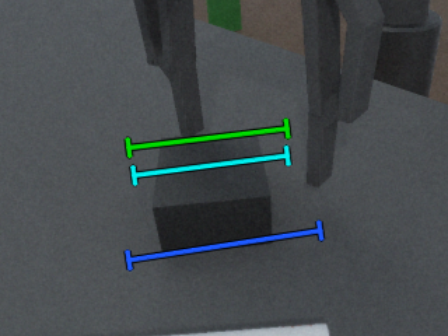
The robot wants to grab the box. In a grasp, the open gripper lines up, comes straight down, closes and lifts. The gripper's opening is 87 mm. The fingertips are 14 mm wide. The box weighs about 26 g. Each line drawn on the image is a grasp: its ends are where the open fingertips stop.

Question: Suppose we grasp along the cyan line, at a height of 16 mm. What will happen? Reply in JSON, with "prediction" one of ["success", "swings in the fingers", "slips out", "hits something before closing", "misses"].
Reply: {"prediction": "success"}
